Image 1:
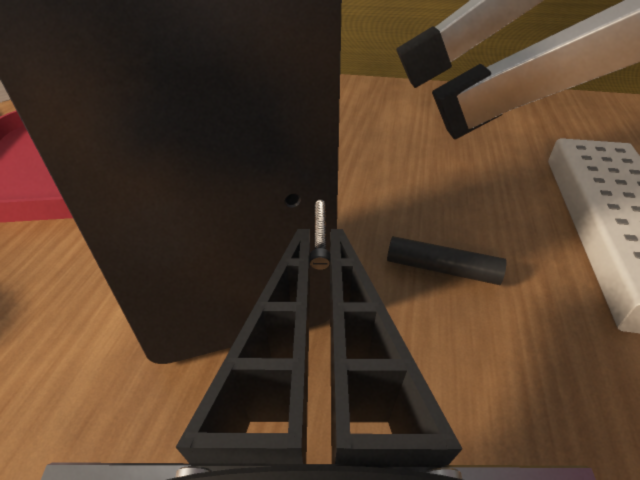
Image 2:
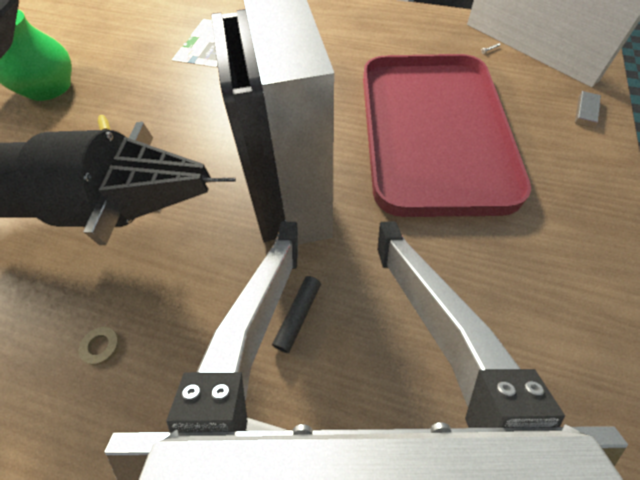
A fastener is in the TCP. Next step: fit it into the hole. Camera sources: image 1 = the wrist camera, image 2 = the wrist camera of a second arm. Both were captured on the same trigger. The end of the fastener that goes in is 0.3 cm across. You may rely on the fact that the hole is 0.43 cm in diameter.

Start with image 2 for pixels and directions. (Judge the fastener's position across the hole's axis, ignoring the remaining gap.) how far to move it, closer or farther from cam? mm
farther, 6.4 mm
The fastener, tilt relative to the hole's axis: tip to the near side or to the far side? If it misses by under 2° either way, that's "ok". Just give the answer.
near side
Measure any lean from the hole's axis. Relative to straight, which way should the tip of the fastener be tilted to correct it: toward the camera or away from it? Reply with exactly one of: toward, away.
away
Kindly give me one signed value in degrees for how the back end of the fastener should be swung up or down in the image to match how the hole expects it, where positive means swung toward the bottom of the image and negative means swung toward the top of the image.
+8.6°
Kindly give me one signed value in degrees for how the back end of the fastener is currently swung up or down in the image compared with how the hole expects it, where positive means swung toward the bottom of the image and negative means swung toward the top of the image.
-8.6°
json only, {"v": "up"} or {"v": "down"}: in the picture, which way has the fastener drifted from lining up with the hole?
{"v": "down"}
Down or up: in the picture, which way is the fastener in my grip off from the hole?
down
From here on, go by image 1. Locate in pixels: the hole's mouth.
(292, 200)
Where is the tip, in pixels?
(320, 203)
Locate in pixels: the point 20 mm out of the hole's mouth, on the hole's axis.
(310, 240)
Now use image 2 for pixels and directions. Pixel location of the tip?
(235, 179)
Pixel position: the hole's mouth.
(245, 171)
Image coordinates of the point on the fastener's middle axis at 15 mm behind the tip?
(212, 179)
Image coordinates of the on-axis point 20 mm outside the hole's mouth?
(214, 177)
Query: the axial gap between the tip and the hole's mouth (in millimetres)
6.9 mm
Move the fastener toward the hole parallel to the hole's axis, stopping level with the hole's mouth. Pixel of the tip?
(245, 177)
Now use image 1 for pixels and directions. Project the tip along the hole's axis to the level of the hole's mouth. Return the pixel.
(314, 190)
